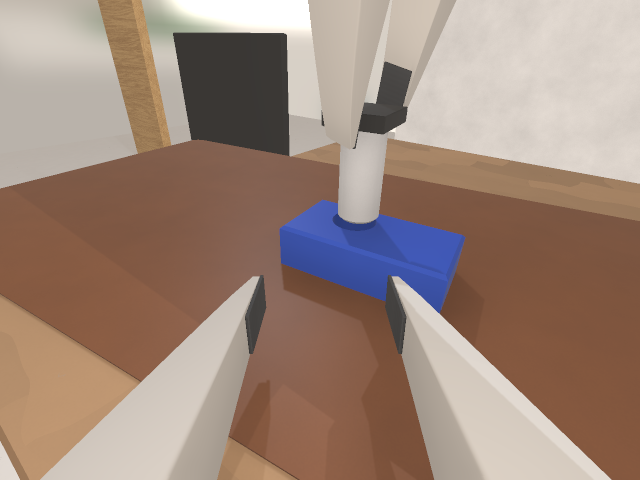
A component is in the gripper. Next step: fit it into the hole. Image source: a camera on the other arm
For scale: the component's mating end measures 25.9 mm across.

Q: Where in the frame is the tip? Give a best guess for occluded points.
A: (357, 215)

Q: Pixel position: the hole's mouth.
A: (354, 220)

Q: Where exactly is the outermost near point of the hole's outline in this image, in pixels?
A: (353, 230)

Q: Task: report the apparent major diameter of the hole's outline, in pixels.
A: 44 px

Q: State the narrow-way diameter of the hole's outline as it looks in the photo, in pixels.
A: 20 px

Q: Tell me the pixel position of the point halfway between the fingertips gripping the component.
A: (365, 131)

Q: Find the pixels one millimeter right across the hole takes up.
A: 1.6

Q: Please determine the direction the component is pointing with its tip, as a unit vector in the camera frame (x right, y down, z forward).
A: [-0.02, 0.85, 0.53]

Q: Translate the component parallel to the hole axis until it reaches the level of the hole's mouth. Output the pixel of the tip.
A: (357, 221)

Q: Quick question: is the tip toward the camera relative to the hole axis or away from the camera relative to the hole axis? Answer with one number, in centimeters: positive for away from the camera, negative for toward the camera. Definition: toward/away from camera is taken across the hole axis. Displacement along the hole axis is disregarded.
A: -0.10
